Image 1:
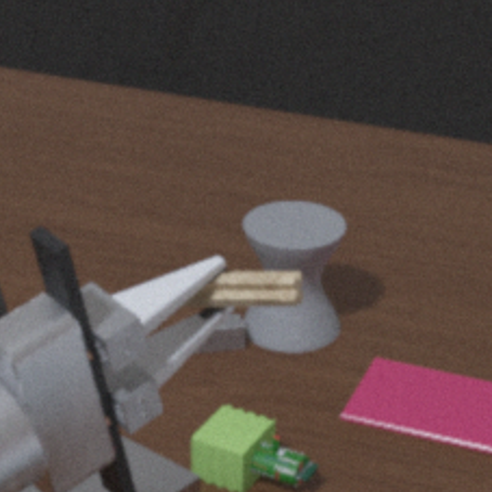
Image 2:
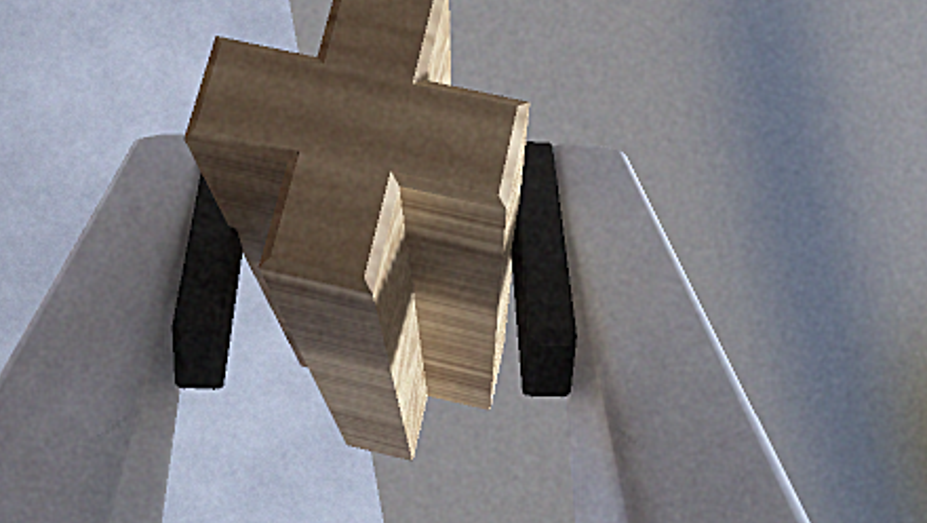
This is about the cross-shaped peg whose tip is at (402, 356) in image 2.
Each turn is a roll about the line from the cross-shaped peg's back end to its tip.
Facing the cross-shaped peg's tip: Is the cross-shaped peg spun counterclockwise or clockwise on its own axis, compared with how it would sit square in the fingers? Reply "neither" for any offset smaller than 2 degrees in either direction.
Counterclockwise
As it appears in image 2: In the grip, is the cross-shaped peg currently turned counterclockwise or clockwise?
Clockwise
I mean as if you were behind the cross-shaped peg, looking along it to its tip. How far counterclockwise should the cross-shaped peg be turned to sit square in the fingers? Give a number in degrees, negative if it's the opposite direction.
+12
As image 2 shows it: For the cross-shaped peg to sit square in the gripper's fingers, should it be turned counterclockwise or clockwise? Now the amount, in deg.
12 degrees counterclockwise
